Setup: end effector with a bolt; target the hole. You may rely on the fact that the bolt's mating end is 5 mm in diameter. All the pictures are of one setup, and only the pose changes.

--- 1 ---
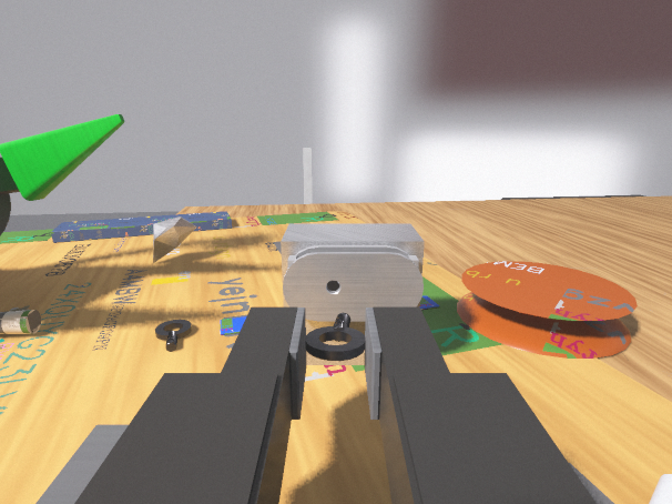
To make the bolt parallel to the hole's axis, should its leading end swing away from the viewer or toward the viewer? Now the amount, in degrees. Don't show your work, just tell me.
Toward, 4.8 deg

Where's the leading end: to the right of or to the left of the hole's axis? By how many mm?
Right, 3.5 mm

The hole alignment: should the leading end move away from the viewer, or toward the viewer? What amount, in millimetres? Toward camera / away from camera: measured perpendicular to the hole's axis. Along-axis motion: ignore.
Toward, 1.9 mm

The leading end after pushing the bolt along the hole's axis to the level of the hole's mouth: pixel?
[342, 291]

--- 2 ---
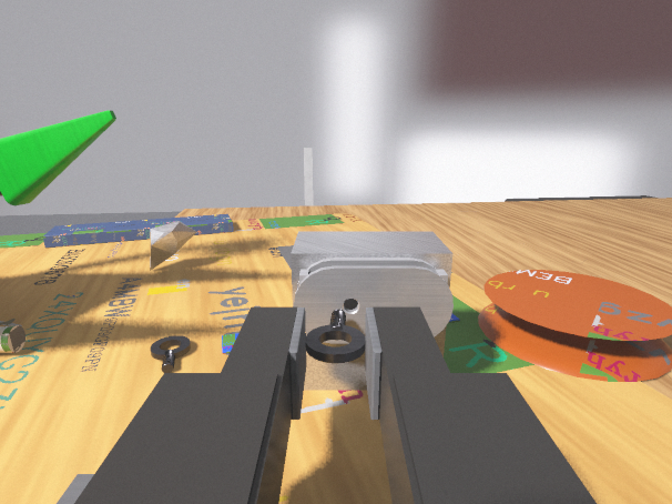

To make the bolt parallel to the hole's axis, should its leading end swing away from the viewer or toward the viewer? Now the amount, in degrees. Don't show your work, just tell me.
Toward, 0.2 deg

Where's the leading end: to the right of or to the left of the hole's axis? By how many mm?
Left, 4.3 mm

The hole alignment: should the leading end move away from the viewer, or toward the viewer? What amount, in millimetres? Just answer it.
Toward, 1.3 mm

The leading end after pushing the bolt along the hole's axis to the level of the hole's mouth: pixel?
[338, 310]

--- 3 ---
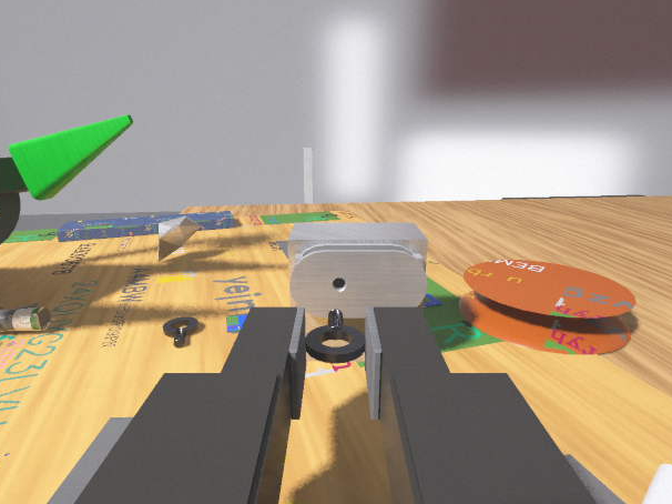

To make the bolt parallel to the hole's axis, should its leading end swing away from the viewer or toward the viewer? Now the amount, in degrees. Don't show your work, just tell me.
0.0 deg

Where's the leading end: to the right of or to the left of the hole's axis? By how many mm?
Left, 1.5 mm

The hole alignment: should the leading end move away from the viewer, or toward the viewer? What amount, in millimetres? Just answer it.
Toward, 0.1 mm

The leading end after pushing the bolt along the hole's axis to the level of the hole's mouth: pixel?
[335, 284]

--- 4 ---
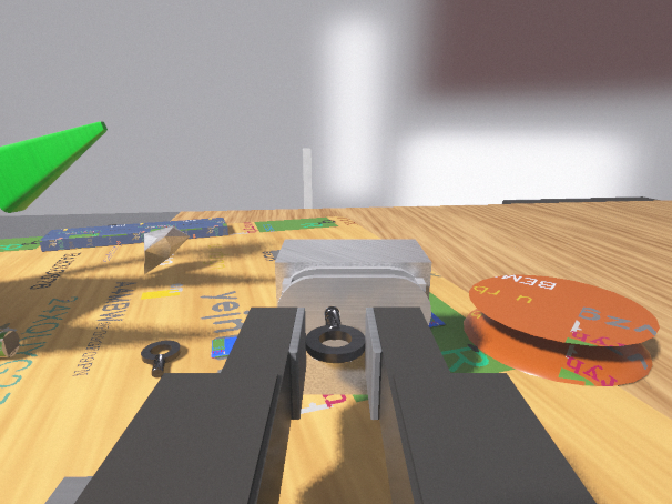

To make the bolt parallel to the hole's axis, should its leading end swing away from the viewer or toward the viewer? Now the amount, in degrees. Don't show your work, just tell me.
Toward, 0.2 deg

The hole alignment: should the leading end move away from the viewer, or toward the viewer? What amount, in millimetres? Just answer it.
Away, 3.0 mm

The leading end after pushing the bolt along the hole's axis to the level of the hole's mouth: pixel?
[332, 305]
